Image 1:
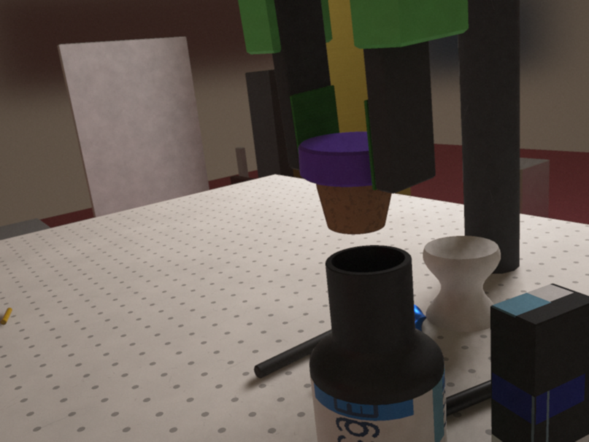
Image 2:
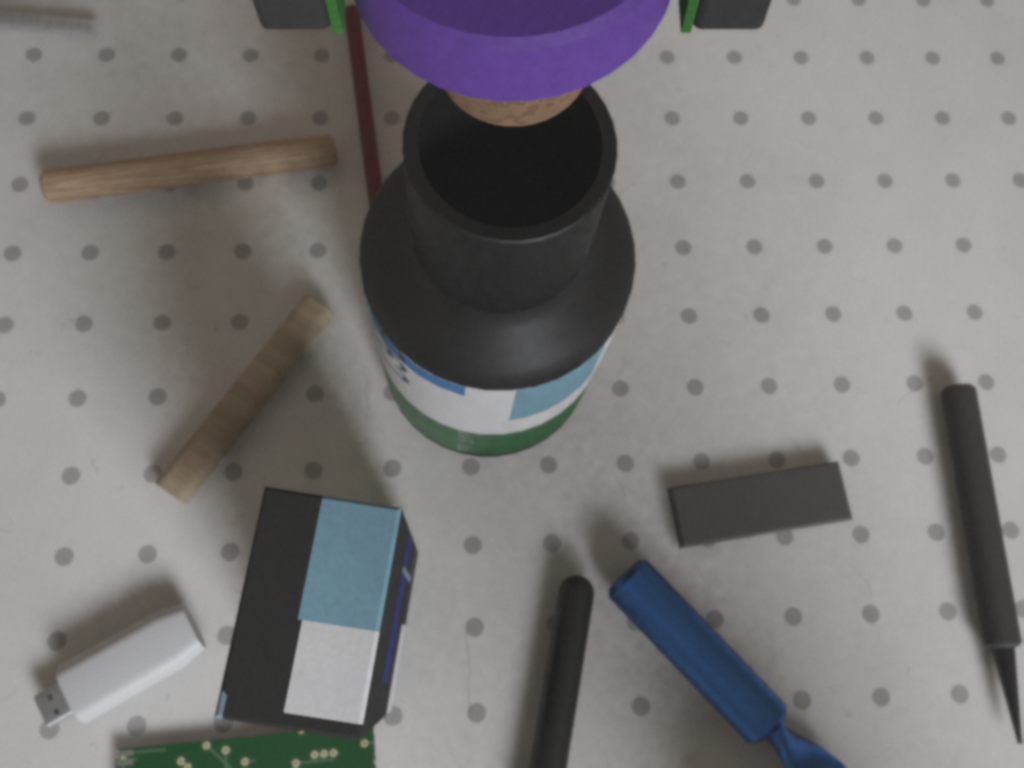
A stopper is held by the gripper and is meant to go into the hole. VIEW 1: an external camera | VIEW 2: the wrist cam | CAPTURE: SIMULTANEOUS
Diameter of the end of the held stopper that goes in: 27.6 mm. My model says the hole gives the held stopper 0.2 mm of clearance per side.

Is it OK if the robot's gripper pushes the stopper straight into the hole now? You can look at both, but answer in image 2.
Not yet. Swing the stopper's top 4 degrees right, pivoting on its leading end. Shift the stopper 1 mm right and 5 mm to the near side. Then guide it straight in.
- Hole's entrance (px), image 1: x=367, y=258
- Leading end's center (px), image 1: x=356, y=224
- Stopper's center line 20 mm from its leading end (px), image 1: x=354, y=171
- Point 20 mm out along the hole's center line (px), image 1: x=364, y=208
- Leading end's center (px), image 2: x=513, y=57
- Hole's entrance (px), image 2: x=510, y=142
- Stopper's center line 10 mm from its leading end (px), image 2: x=513, y=11
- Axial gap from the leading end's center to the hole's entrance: 15 mm
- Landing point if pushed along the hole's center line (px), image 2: x=507, y=114
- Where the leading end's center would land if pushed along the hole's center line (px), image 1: x=359, y=262
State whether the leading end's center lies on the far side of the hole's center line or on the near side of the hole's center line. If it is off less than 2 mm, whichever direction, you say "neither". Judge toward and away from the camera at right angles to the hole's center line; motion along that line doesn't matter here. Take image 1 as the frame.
Near side
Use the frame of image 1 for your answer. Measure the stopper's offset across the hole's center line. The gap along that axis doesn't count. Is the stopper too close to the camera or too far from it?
Too close
